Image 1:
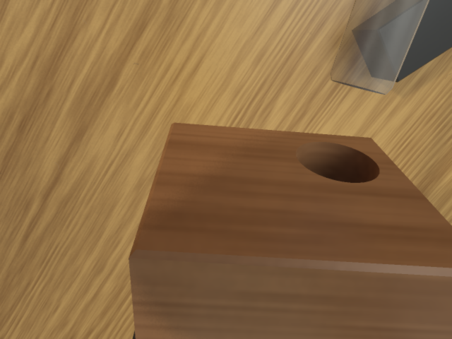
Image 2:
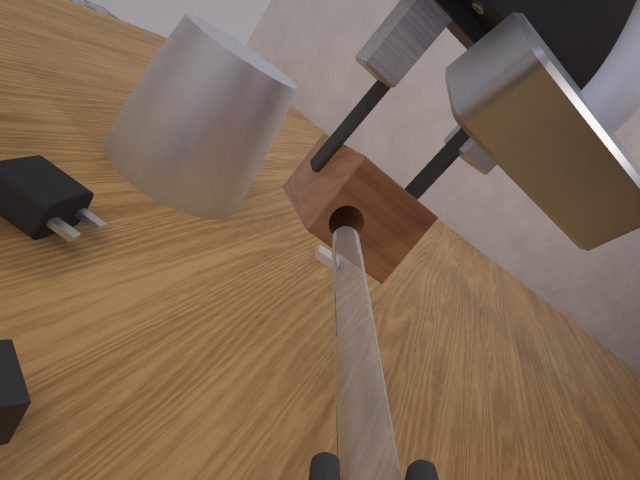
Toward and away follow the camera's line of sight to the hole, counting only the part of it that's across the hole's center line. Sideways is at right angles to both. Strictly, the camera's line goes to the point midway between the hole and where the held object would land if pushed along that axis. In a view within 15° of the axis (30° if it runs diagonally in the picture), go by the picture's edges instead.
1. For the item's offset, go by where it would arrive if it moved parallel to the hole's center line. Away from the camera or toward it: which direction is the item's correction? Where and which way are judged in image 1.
Toward the camera.
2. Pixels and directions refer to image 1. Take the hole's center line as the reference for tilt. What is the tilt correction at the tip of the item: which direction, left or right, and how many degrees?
Right, 4°
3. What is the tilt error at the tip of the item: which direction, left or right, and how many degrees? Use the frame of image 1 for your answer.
Left, 4°
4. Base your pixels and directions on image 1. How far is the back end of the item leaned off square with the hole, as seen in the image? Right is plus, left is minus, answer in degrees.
4°
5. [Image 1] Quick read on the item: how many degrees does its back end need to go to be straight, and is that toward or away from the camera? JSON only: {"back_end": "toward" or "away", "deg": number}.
{"back_end": "toward", "deg": 12}
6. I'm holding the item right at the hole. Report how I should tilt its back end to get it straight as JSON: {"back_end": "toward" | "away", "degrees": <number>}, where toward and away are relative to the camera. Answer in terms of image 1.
{"back_end": "toward", "degrees": 12}
